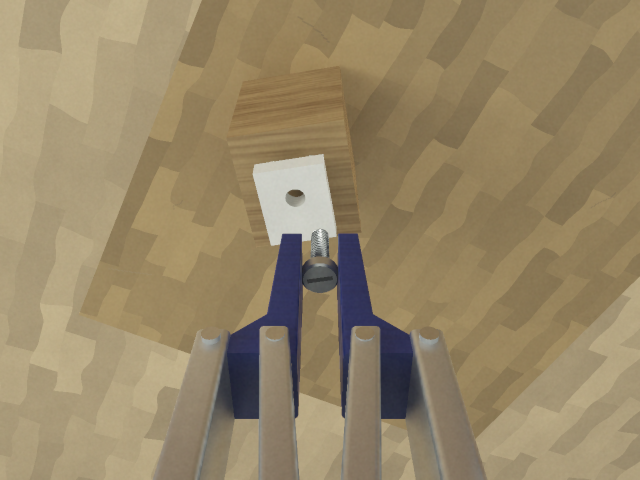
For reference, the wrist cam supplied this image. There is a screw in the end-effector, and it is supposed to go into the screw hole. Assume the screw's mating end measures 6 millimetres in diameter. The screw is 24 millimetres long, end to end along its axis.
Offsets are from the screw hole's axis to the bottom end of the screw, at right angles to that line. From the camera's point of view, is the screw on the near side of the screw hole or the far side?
The far side.
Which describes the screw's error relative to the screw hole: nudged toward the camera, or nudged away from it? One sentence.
It's nudged away from the camera.
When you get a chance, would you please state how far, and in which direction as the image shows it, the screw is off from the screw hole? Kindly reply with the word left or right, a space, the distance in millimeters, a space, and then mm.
right 9 mm
